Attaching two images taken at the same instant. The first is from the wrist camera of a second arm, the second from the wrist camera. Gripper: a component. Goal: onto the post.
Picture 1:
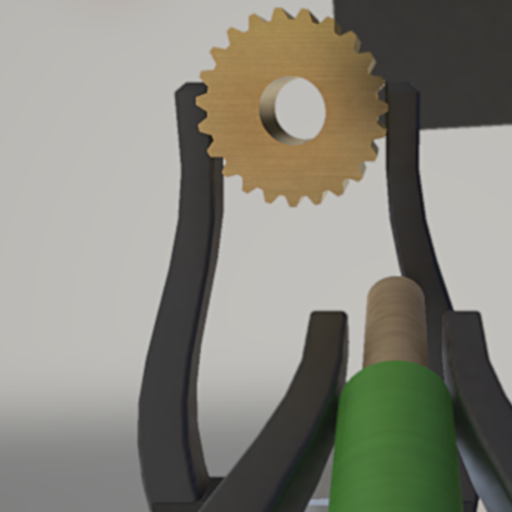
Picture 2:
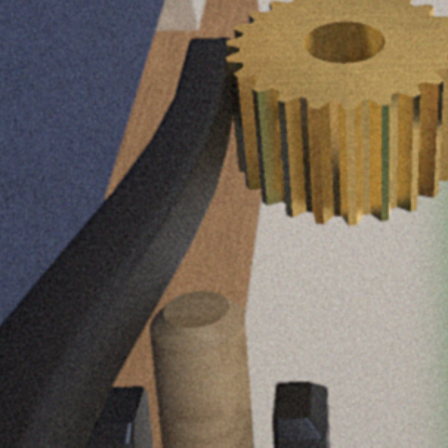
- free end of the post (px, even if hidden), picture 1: (395, 297)
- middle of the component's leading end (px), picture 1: (292, 111)
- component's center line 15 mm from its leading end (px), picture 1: (300, 109)
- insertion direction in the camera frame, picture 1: [0.00, 0.54, -0.84]
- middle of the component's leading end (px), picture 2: (346, 150)
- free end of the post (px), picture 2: (196, 308)
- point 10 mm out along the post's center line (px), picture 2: (190, 241)
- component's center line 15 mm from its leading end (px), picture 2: (345, 78)
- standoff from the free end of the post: 5 mm
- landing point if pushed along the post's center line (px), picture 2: (347, 177)
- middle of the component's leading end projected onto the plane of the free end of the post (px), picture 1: (288, 118)
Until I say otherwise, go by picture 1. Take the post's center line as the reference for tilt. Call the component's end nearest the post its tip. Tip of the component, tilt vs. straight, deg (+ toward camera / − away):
14°
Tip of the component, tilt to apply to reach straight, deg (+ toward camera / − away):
-14°
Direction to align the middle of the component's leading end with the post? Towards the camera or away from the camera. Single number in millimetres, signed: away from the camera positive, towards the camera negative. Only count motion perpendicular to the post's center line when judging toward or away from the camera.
35
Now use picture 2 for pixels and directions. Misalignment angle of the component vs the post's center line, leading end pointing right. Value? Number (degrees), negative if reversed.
1
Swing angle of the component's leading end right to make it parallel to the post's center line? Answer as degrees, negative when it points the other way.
-1
